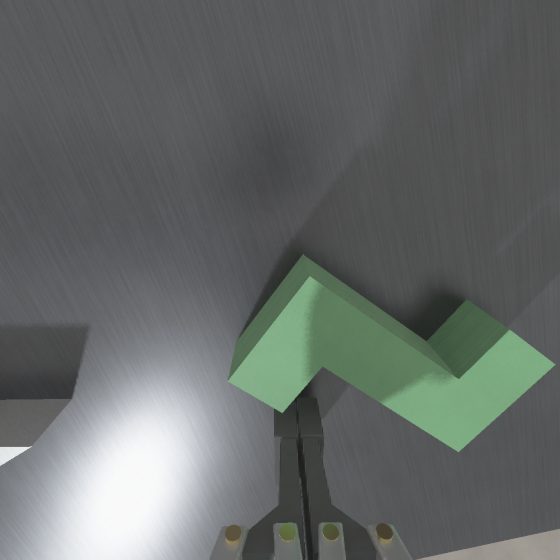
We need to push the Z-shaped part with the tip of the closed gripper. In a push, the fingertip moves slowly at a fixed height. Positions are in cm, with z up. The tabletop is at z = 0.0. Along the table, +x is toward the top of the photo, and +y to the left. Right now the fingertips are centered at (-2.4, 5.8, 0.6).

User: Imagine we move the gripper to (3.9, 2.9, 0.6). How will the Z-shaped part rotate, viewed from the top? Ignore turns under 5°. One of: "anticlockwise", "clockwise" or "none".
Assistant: clockwise

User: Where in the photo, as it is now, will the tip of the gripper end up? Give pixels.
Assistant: (370, 291)
